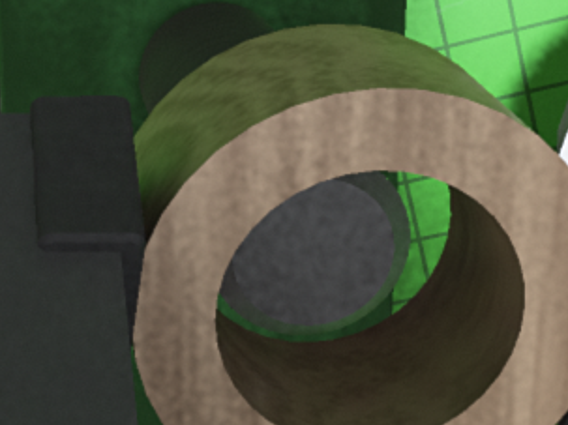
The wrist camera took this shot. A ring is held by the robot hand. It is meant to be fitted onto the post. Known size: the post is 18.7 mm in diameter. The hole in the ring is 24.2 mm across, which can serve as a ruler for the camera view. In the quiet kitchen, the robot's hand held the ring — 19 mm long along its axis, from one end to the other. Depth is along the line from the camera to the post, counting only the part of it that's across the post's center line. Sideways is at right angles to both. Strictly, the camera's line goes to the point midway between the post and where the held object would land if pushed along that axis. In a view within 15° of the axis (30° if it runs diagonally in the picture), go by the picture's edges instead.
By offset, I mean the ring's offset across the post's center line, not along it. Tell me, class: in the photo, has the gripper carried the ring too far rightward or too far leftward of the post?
It has carried it too far rightward.
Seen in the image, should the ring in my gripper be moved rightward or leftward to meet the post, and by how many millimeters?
Leftward, 1.5 mm
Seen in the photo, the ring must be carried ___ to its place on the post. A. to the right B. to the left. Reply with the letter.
B
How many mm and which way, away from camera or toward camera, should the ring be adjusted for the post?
2.7 mm away from the camera.
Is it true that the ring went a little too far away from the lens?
No
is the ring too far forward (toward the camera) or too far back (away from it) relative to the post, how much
too far forward, 2.7 mm
